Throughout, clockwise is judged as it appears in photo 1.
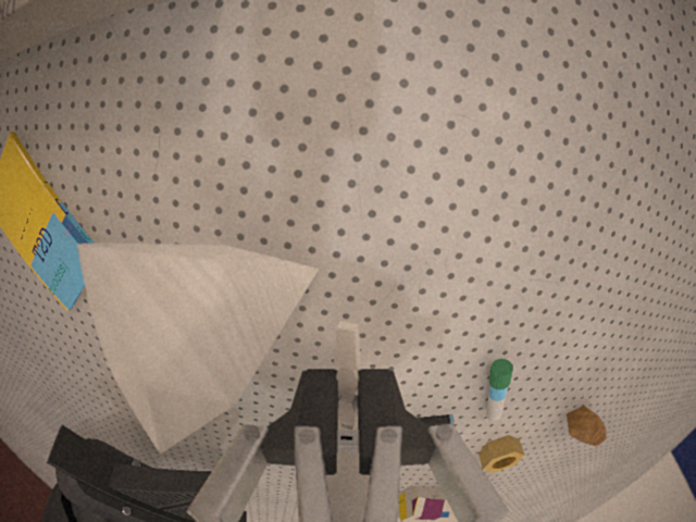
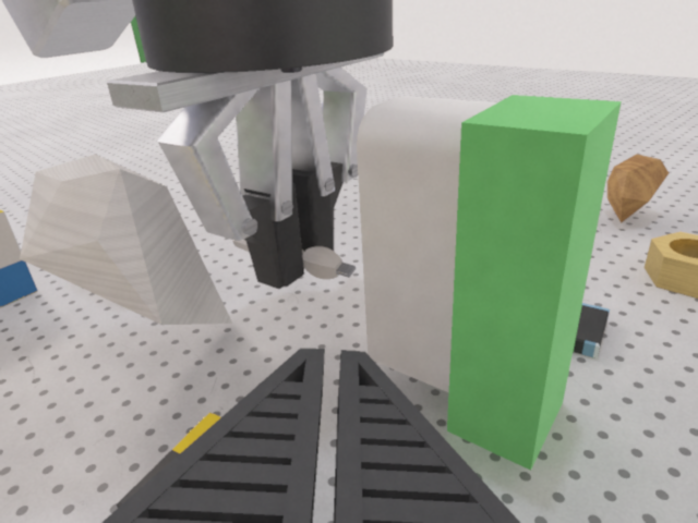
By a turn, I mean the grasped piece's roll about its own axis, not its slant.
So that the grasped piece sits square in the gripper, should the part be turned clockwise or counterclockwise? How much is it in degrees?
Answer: Counterclockwise, 18°
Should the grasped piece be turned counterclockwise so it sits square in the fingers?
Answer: Yes
